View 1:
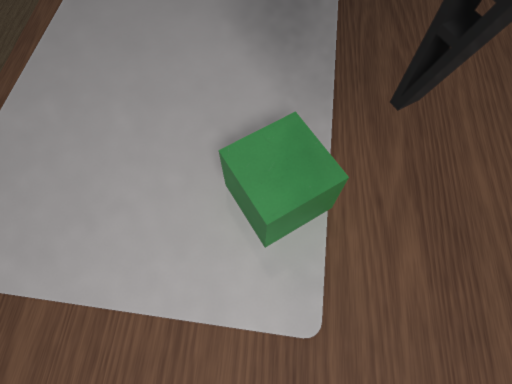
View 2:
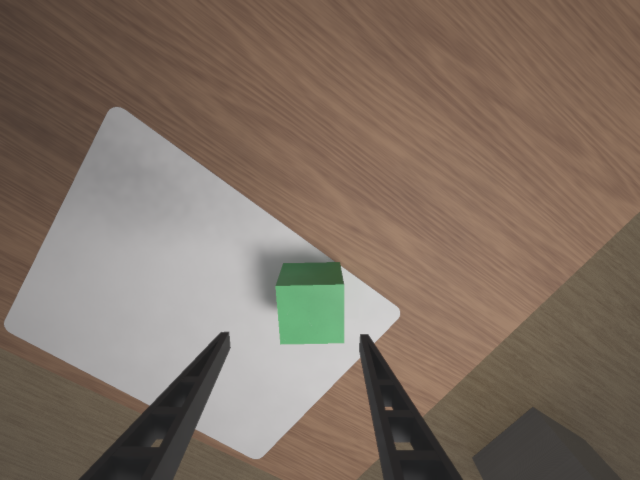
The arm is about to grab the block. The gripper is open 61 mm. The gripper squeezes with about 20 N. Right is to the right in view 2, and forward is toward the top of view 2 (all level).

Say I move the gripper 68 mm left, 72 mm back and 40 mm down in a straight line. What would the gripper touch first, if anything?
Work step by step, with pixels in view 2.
Path of the gripper's tip: (294, 340) to (203, 391)
Height above the table: 101 mm to 61 mm
Nothing is in the way.
Answer: Nothing
